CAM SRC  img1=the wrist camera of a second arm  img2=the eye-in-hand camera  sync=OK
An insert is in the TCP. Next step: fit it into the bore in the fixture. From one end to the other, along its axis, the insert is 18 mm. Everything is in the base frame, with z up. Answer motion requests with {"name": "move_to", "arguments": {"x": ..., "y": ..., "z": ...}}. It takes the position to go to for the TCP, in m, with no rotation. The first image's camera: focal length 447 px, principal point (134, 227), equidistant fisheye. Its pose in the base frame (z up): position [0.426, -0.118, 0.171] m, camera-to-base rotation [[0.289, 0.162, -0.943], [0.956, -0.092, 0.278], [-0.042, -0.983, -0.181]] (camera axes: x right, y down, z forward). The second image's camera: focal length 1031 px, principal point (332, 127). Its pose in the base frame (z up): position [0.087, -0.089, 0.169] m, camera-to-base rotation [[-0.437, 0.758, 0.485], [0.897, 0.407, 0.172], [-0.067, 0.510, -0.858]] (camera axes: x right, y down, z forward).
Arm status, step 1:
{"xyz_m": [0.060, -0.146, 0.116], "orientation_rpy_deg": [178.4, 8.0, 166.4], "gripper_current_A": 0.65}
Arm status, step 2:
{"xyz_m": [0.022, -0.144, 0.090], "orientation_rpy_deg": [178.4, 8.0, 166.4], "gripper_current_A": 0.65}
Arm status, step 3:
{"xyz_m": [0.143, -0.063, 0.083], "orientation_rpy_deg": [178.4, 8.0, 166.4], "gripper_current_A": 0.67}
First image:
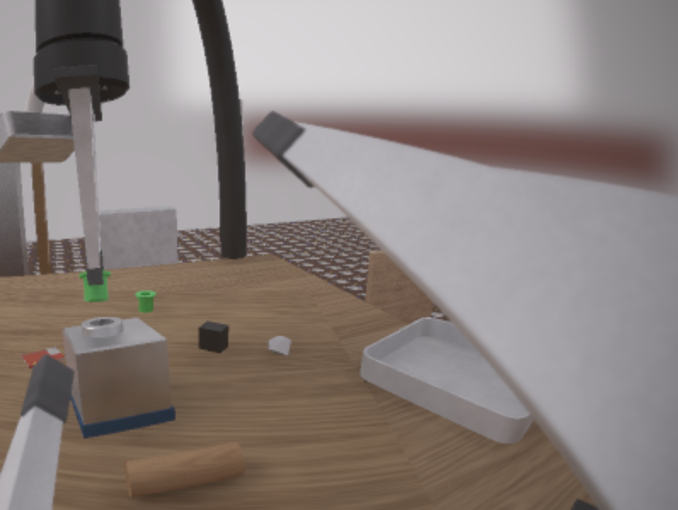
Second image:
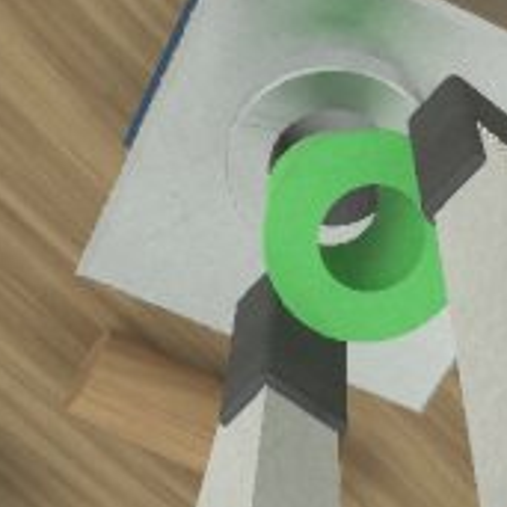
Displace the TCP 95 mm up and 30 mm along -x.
{"name": "move_to", "arguments": {"x": 0.113, "y": -0.063, "z": 0.178}}
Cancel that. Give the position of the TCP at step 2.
[0.022, -0.144, 0.090]
